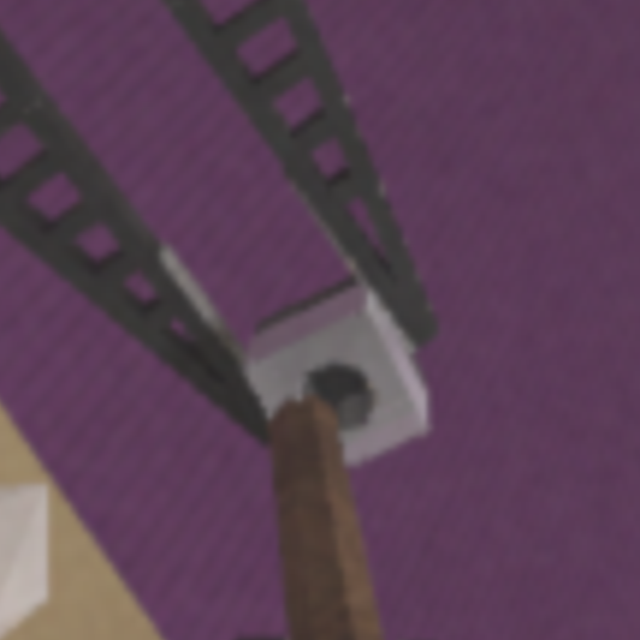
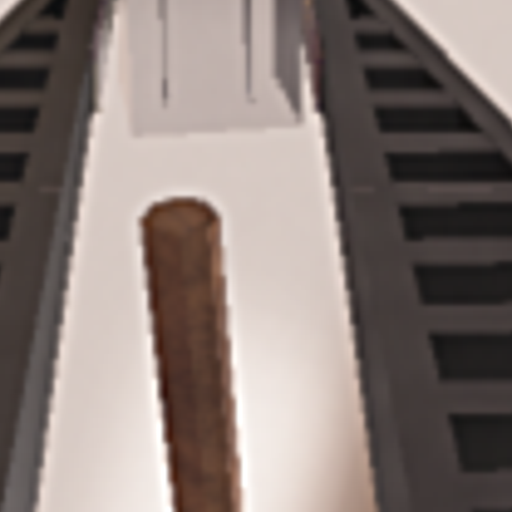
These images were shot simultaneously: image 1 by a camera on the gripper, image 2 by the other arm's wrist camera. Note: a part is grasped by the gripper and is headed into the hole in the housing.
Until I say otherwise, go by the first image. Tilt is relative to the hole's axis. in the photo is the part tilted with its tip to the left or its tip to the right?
left
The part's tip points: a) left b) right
a
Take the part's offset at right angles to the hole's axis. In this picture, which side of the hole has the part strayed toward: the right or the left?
It has strayed toward the left.
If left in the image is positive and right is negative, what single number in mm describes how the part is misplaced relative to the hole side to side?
+3.9 mm
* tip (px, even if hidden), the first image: [303, 428]
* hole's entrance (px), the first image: [335, 398]
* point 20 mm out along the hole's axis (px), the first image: [331, 439]
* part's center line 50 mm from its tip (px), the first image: [325, 571]
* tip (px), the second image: [179, 212]
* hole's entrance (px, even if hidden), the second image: [206, 104]
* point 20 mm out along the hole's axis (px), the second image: [209, 254]
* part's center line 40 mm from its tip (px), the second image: [203, 468]
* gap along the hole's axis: 13.5 mm
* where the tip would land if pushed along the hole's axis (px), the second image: [176, 109]
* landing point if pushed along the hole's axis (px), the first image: [307, 401]
